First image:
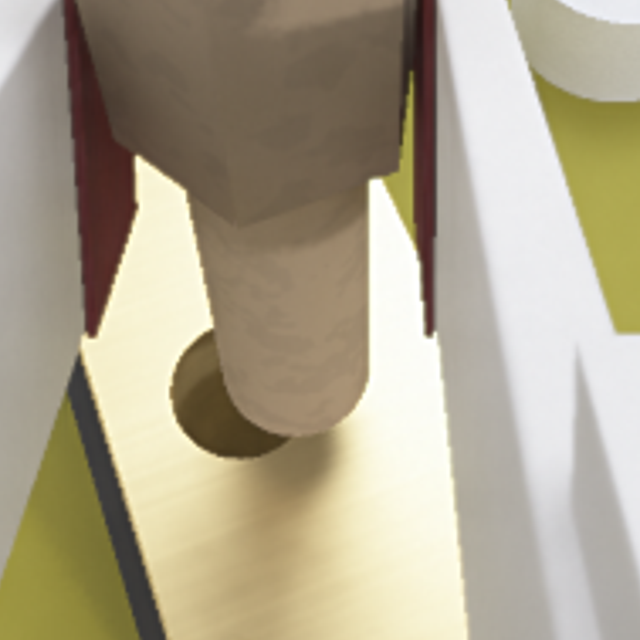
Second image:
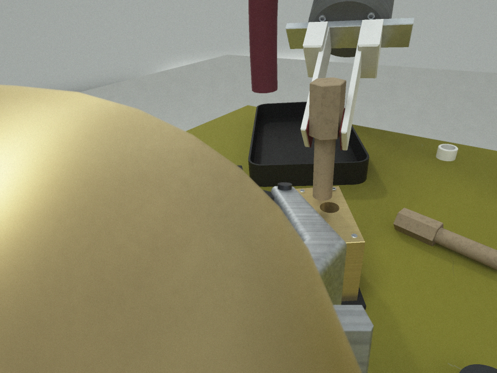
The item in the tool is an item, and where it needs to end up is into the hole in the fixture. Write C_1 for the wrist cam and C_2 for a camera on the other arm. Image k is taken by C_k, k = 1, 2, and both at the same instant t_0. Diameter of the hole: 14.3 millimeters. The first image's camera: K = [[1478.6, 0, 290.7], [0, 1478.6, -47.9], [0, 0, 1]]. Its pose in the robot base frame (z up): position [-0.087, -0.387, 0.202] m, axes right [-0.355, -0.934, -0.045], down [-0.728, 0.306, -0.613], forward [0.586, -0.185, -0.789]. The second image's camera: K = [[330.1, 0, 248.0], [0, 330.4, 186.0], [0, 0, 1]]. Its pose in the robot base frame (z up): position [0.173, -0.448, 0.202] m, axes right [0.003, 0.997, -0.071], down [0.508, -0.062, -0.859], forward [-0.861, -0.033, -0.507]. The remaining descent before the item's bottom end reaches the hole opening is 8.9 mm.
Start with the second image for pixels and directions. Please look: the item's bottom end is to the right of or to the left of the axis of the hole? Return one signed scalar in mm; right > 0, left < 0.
-5.7
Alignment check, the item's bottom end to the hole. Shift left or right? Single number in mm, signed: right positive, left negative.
+5.7
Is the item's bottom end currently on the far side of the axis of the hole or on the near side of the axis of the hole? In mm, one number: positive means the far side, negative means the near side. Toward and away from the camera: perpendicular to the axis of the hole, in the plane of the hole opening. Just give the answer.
+1.9
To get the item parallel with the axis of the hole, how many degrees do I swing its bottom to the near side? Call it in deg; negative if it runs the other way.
0
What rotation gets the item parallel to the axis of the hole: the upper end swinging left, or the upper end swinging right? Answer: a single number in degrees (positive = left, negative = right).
0
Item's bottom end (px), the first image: (296, 362)
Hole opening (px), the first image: (241, 387)
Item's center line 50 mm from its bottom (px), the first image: (266, 71)
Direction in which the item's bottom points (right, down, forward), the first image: [0.04, 0.61, 0.79]
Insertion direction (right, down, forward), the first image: [0.04, 0.61, 0.79]
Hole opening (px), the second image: (329, 207)
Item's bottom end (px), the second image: (322, 195)
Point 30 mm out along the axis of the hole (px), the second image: (331, 171)
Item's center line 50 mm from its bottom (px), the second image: (325, 131)
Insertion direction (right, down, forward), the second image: [0.07, 0.86, 0.51]
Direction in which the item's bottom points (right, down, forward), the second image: [0.07, 0.86, 0.51]
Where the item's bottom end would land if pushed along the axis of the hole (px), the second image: (321, 205)
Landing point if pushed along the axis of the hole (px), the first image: (300, 397)
